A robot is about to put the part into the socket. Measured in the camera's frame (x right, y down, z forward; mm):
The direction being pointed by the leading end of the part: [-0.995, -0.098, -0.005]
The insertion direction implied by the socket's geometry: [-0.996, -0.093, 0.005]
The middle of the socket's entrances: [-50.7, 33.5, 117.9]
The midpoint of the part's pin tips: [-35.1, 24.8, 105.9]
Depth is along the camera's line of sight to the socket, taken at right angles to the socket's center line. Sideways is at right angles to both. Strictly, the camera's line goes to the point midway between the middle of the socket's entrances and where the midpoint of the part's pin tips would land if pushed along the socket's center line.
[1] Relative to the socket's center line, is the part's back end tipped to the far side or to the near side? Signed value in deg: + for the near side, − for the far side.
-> -1
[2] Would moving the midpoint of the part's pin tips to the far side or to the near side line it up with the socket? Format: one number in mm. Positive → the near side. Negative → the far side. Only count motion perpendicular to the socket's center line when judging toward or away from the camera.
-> -14
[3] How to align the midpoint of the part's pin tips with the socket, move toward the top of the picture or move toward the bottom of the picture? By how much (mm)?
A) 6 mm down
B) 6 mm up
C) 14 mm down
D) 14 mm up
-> A
